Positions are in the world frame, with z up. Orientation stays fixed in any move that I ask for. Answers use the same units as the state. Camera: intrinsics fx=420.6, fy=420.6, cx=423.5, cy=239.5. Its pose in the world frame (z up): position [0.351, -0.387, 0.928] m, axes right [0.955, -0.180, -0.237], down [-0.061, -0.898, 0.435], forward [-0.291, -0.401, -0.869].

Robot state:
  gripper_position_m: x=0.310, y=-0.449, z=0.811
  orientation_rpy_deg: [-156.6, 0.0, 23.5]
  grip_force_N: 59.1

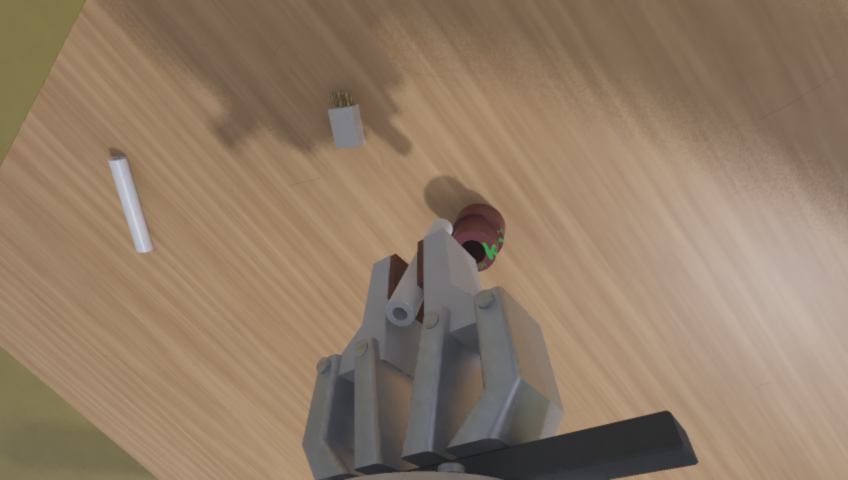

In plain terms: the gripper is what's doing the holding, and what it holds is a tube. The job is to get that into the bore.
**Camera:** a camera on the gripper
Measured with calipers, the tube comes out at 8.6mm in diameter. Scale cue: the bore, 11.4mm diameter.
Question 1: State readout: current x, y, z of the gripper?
x=0.310, y=-0.449, z=0.811
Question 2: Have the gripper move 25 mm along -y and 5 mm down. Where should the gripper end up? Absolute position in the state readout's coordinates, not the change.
x=0.310, y=-0.474, z=0.806
